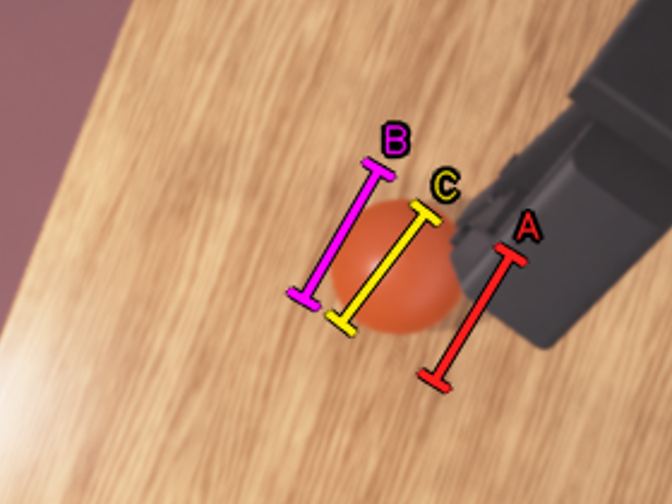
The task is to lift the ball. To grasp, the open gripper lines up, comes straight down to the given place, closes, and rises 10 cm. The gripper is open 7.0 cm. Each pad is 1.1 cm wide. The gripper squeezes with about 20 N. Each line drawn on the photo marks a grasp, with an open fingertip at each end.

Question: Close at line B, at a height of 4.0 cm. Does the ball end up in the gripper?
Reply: No.
